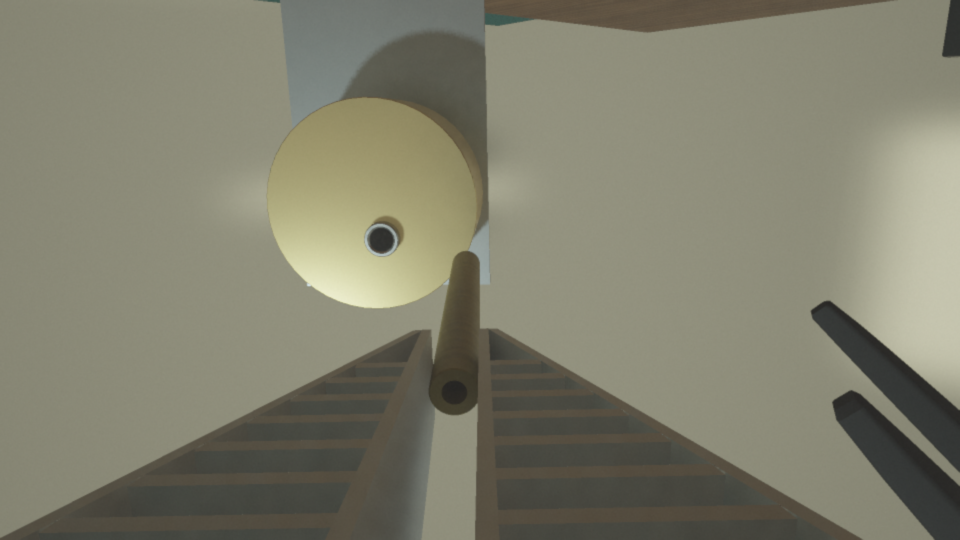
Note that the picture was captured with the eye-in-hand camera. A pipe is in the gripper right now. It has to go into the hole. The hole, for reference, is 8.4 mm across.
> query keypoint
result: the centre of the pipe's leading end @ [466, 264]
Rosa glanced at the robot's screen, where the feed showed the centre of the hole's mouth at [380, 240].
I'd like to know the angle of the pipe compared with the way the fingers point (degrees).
0

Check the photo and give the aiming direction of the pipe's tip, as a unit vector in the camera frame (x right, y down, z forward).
[0.00, -0.24, 0.97]

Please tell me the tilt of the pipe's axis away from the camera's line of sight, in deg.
14

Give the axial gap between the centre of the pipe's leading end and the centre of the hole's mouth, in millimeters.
34

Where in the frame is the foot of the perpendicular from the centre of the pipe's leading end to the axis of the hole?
[356, 263]

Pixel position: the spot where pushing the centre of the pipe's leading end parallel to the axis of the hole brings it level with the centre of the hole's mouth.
[473, 240]

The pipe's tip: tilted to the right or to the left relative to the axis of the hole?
Left

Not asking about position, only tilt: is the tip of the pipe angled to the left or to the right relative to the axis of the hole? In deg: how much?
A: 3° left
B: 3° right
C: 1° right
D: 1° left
A

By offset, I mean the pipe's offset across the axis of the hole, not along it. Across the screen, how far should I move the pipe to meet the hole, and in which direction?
32 mm to the left

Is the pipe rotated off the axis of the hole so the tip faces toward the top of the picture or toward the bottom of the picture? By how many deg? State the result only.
0°
